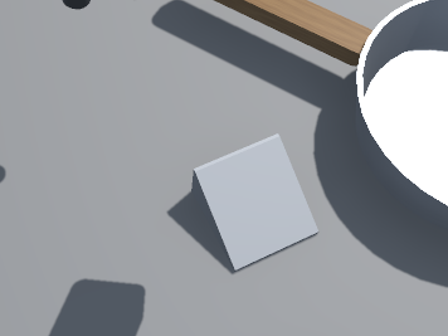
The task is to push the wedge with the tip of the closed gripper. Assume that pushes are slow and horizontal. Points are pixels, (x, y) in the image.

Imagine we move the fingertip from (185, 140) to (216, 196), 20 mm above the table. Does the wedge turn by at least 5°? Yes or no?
Yes
